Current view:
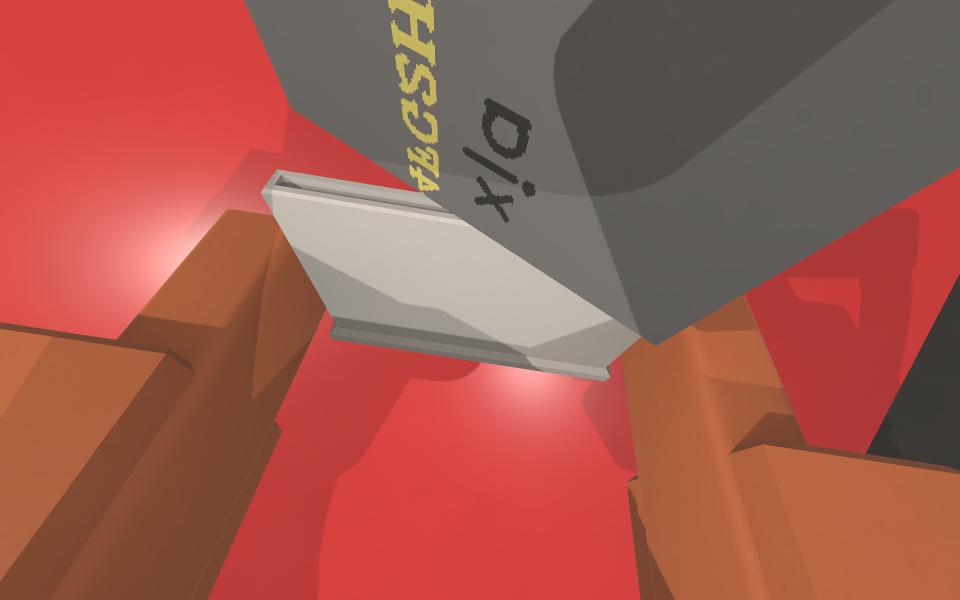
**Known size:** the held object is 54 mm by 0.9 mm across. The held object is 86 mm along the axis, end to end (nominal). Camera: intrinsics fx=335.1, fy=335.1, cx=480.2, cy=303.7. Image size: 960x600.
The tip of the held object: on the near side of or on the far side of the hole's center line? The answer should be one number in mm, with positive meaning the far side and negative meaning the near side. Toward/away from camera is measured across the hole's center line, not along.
-1
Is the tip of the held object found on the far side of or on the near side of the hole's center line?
Near side
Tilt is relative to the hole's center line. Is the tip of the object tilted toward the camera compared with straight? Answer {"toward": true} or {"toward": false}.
{"toward": false}
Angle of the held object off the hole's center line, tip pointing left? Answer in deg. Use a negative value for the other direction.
-0.3
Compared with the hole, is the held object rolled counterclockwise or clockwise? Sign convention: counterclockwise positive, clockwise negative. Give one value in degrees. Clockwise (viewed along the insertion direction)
-29.0
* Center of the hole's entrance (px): [496, 215]
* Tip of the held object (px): [451, 209]
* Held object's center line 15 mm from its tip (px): [452, 78]
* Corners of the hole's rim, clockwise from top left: [284, 175], [705, 244], [708, 255], [277, 185]
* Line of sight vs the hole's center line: 46.9 degrees
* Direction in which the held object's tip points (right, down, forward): [-0.09, 0.44, 0.89]
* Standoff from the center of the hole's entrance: 1 mm
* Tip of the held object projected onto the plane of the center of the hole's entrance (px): [450, 218]
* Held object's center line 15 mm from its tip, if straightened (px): [455, 69]
